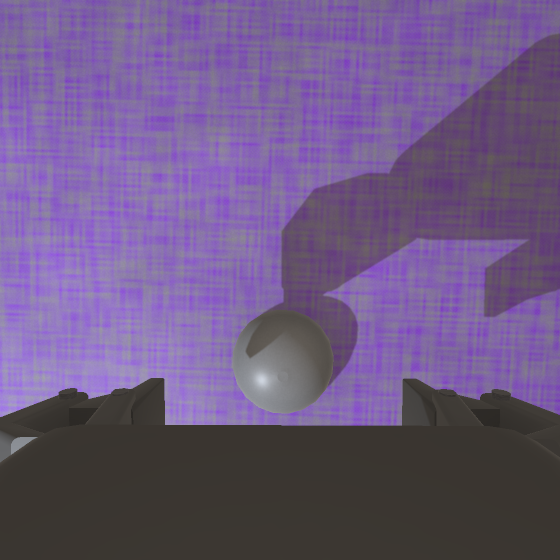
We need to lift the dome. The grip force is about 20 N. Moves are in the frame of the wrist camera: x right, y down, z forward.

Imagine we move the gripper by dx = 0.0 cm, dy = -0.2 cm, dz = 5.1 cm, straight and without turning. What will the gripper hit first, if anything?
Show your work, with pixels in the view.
Path of the gripper's tip: [283, 408] to [283, 363]
Height above the table: 4.5 cm to -0.6 cm
After 4.6 cm, a finger hits the table at [367, 388].
Answer: The table
